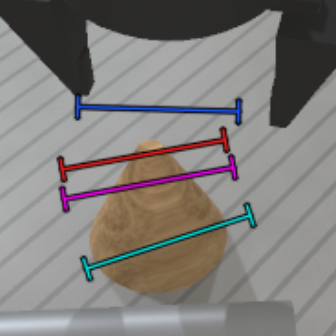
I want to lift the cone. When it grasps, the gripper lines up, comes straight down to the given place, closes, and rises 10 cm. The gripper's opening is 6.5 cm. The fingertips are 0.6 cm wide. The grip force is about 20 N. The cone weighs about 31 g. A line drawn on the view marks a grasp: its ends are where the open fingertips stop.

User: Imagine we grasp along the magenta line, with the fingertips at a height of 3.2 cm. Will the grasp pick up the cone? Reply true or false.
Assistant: true
